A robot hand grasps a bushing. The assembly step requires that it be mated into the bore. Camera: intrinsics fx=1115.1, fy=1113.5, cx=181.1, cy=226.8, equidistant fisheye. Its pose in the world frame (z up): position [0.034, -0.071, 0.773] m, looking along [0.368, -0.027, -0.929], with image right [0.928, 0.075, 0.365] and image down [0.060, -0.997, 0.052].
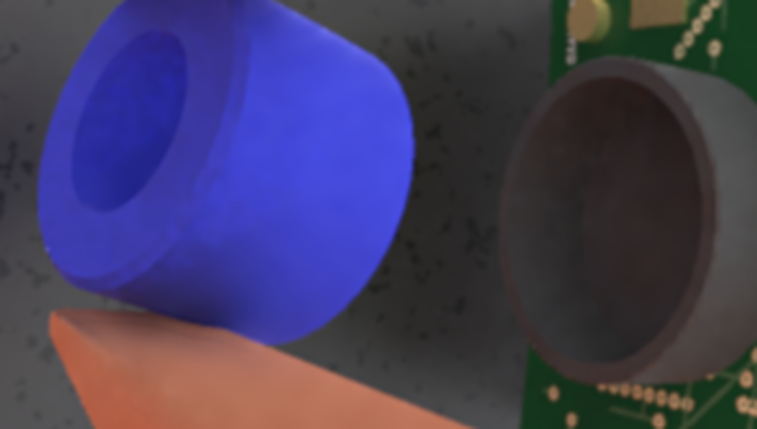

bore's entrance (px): (596, 219)
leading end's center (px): (294, 192)
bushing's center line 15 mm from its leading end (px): (194, 148)
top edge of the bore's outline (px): (606, 76)
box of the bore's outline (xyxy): [508, 76, 702, 364]
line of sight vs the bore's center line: 47°
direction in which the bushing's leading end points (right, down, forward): [0.78, 0.30, 0.55]
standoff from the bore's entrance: 42.9 mm
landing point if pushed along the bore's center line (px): (571, 216)

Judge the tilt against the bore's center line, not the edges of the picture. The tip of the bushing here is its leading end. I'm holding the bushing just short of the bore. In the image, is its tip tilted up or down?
Down

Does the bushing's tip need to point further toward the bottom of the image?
No

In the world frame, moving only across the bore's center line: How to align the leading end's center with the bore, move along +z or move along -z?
+z

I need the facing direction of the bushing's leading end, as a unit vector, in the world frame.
[0.94, -0.25, -0.21]

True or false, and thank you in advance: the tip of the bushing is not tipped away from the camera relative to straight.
False

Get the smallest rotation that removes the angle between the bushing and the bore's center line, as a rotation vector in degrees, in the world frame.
[0, -12, 15]

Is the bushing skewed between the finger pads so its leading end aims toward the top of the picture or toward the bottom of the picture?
down

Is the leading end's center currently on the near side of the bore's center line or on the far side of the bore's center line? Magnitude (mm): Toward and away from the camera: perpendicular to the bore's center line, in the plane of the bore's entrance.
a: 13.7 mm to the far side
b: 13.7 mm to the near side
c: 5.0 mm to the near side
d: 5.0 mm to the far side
d

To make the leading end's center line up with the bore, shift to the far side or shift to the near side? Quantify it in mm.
5.0 mm to the near side
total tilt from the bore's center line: 19°
